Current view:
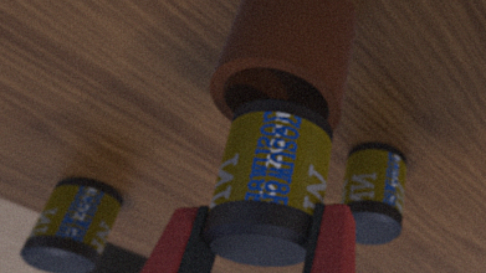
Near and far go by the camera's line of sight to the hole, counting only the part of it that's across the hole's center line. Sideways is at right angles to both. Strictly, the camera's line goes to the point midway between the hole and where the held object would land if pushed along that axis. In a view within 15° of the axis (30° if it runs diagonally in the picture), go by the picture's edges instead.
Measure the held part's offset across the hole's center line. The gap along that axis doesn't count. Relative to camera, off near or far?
Far

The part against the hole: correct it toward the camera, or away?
toward the camera

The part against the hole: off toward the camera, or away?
away

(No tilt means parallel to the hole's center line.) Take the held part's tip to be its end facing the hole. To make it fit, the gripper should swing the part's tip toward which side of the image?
Right

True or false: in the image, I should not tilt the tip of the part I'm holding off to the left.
True

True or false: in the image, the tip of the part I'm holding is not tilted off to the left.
False

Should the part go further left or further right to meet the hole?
left

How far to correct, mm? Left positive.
3 mm

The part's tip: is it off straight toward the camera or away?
Toward, by 5°.

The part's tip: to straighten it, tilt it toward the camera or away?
Away, by 5°.
